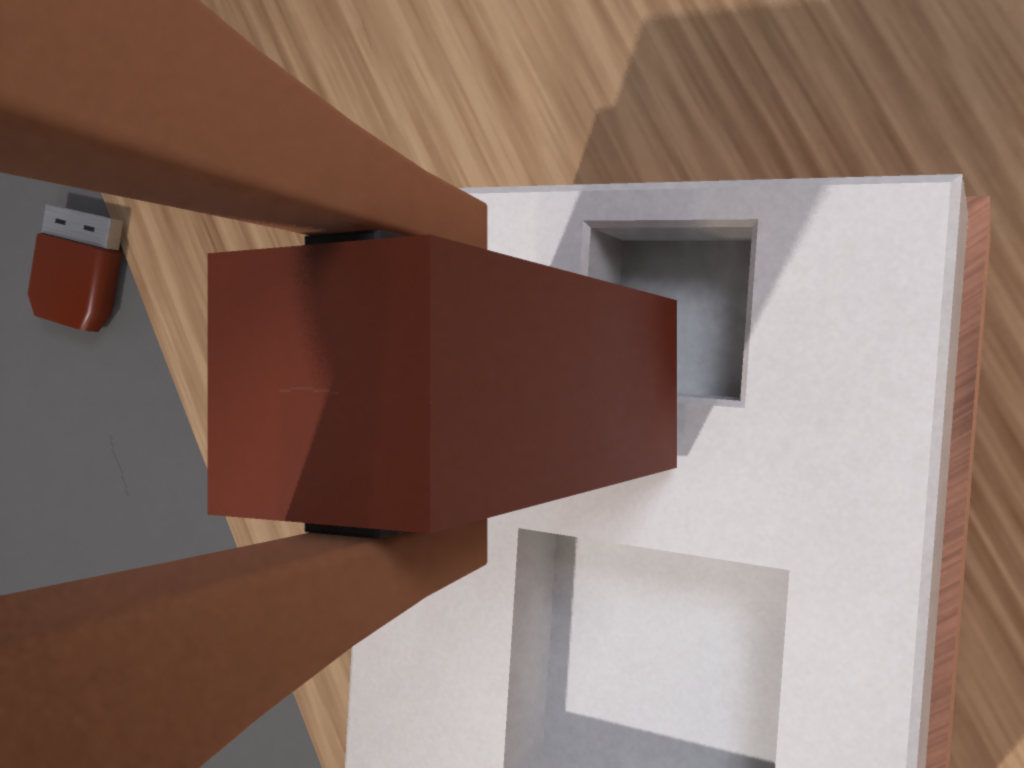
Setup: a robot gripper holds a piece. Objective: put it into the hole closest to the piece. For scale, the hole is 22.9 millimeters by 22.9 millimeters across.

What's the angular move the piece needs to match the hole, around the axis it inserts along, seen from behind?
4 degrees clockwise

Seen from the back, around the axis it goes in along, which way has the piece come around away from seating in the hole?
Counterclockwise

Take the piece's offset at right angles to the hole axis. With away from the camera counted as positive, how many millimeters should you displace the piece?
-7 mm

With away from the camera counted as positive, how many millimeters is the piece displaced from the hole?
7 mm

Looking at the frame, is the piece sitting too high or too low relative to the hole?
Too low
